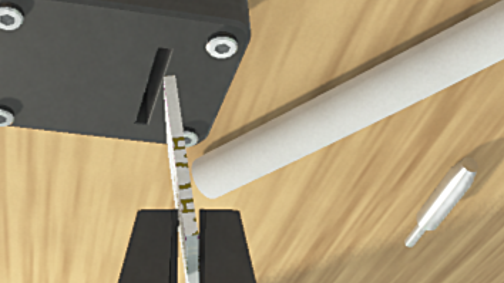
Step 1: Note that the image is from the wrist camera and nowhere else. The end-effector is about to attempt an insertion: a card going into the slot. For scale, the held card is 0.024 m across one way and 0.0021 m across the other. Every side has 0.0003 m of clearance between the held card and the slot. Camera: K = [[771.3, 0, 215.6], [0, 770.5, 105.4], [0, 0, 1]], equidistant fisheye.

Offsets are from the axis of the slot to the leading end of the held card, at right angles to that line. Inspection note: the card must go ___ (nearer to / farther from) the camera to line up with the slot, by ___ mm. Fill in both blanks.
Farther from, 3 mm
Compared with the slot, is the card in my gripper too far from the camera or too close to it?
It's too close to the camera.
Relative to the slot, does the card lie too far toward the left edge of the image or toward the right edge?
It lies too far toward the right edge.
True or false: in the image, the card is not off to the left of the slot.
True
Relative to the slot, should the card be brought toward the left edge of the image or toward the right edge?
It should be brought toward the left edge.
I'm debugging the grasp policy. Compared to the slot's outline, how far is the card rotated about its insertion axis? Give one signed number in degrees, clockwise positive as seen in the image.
-14.1°
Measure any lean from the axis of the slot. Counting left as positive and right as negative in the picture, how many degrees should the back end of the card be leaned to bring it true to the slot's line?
5.6°
